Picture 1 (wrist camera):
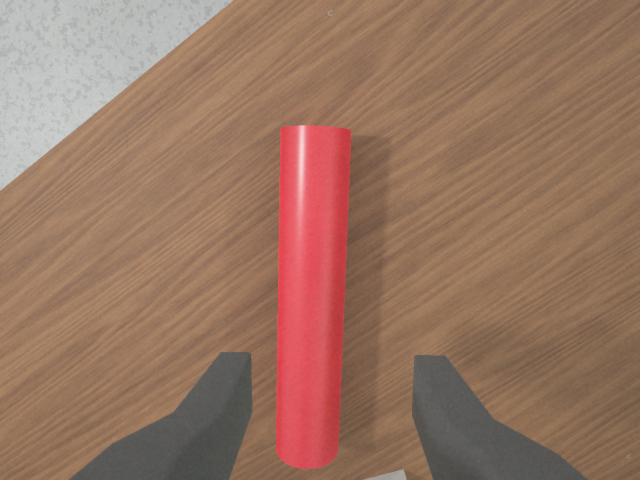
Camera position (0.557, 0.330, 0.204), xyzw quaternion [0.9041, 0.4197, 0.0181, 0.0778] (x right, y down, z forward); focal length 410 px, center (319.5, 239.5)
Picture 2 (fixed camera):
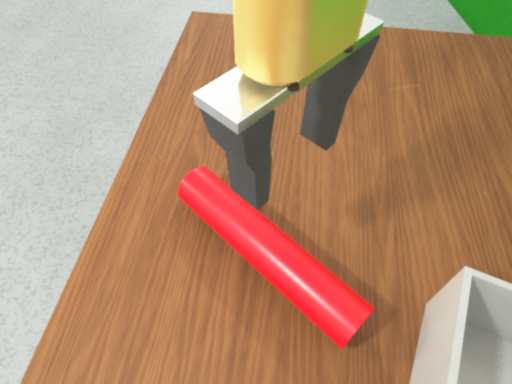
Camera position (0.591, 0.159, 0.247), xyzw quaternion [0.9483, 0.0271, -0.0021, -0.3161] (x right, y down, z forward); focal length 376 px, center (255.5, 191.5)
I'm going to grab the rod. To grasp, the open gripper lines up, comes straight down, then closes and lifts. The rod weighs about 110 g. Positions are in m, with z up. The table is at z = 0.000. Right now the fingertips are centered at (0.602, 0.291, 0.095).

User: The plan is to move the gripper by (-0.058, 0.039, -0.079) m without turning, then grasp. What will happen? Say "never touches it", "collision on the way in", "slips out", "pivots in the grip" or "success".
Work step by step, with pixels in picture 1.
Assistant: Open fingertips: (264, 152) and (366, 152)
Their height above the table: 0.016 m
Way in: clear.
The fingers overlap it by 0.016 m from their tips.
Width at the pads: 0.031 m
Once gripped, the pads press on it head-on.
Weight: about 110 g
Center of mass: (311, 298), 0.068 m horizontally from the middle of where it's gripped
The pads can hold that.
Answer: success
